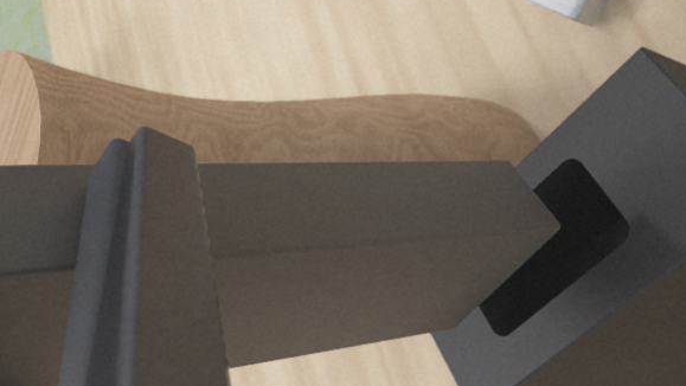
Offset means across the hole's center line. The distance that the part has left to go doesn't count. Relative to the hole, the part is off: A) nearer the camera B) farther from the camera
A
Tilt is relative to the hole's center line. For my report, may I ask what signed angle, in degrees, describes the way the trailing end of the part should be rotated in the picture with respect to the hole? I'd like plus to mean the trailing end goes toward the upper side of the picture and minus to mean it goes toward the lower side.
+10°
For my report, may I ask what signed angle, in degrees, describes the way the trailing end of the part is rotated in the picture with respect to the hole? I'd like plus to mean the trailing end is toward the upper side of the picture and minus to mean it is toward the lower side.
-10°
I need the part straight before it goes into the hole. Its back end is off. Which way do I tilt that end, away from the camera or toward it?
Away from the camera.
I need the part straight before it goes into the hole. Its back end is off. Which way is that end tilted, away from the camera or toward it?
Toward the camera.
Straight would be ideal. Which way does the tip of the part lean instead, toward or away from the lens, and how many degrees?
Away from the lens, 2°
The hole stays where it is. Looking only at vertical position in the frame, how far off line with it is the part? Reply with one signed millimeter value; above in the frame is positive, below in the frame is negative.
-1.0 mm
